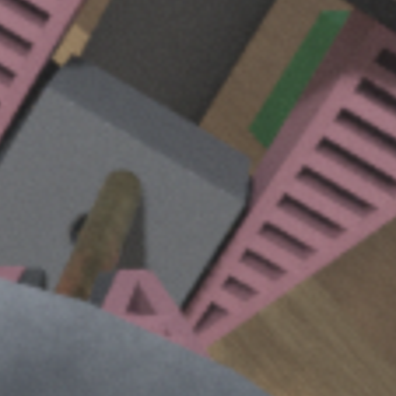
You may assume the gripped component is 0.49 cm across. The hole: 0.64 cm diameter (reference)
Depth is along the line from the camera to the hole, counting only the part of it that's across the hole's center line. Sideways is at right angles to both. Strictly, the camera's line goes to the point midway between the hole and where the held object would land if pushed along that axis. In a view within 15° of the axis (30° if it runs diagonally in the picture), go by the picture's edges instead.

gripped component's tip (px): (122, 188)
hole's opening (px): (95, 239)
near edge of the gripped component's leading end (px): (129, 171)
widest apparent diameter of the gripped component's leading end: 40 px
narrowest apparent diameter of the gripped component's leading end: 38 px
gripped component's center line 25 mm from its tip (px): (86, 276)
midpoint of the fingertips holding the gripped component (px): (73, 304)
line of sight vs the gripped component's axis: 21.8°
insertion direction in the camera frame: [0.02, -0.14, 0.99]
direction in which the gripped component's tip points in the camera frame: [0.01, -0.14, 0.99]
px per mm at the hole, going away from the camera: 7.8
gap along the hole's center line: 0.8 mm
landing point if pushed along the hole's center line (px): (123, 186)
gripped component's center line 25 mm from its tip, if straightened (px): (85, 278)
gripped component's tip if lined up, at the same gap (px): (94, 242)
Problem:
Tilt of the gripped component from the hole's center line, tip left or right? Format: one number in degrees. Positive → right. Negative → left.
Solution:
-0.1
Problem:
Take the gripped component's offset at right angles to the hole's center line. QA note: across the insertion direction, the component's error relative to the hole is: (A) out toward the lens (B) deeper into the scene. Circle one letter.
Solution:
A
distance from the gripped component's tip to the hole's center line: 7.7 mm
